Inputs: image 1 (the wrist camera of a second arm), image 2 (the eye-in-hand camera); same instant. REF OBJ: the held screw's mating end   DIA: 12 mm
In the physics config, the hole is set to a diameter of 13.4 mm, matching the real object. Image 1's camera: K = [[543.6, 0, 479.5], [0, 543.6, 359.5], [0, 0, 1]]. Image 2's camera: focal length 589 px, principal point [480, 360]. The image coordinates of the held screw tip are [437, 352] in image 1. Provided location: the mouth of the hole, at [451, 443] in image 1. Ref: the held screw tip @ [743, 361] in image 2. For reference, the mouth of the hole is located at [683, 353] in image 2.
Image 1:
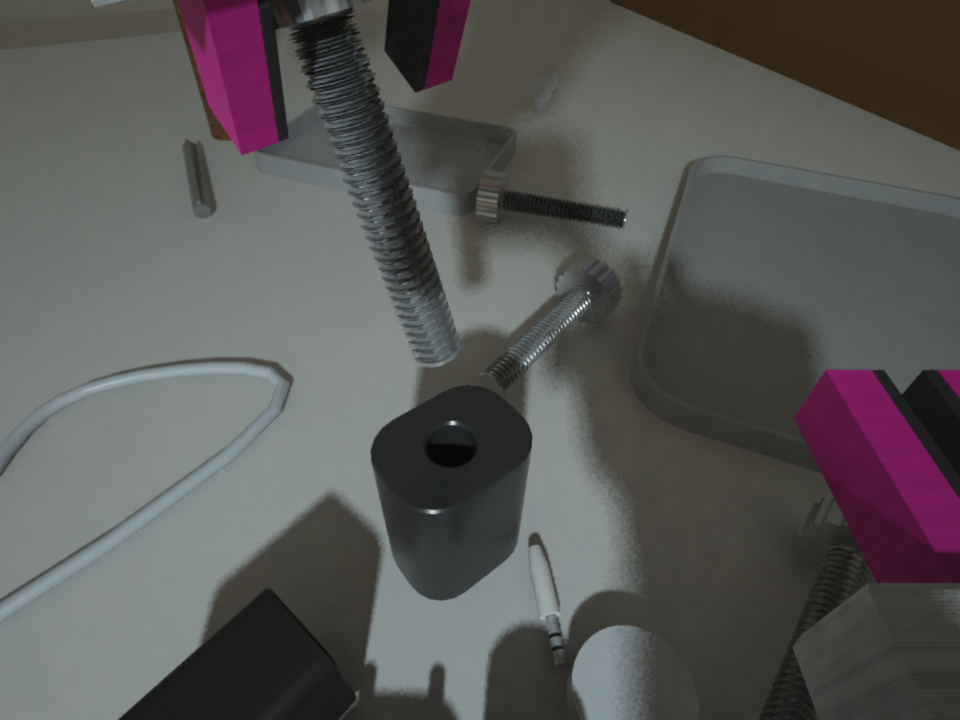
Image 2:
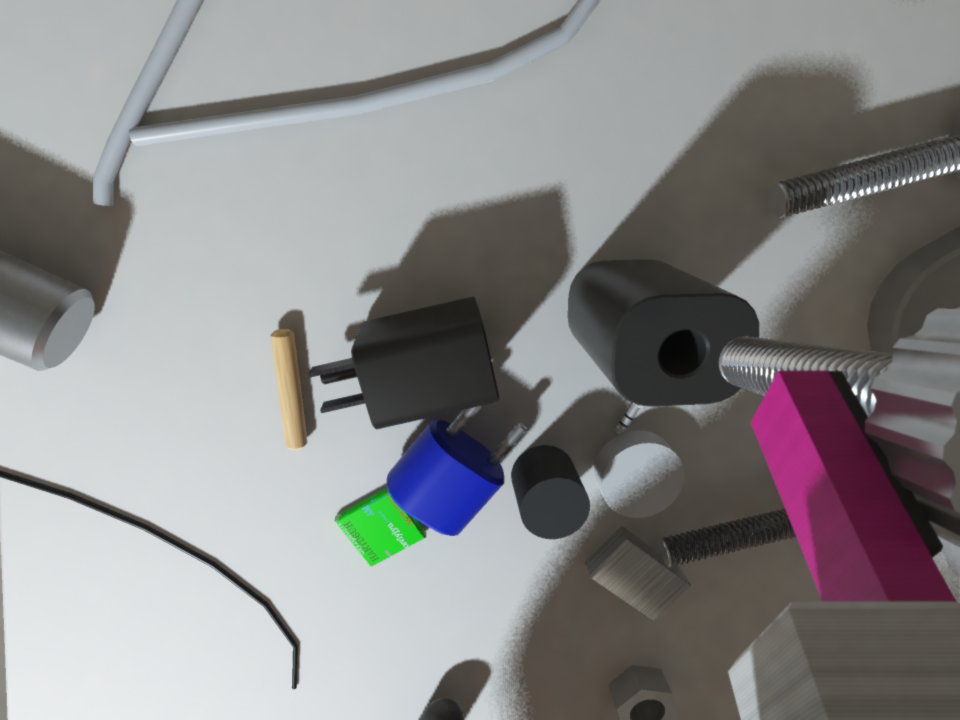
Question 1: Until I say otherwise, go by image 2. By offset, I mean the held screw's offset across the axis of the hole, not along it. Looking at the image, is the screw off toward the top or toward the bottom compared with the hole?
It's off toward the top of the image.
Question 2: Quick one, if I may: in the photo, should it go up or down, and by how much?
Down, 7 mm
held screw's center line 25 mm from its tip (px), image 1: [405, 259]
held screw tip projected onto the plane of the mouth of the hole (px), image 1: [441, 423]
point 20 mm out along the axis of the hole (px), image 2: [717, 379]
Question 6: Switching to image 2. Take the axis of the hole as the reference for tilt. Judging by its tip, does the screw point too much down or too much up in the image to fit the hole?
down
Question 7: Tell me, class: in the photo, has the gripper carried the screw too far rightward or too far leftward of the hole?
It has carried it too far rightward.
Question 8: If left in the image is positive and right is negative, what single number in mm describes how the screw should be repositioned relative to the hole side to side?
+2 mm
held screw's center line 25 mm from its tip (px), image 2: [797, 374]
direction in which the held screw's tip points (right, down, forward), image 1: [0.22, 0.76, 0.61]
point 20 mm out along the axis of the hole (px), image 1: [449, 394]
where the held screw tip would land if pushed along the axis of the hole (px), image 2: [693, 328]
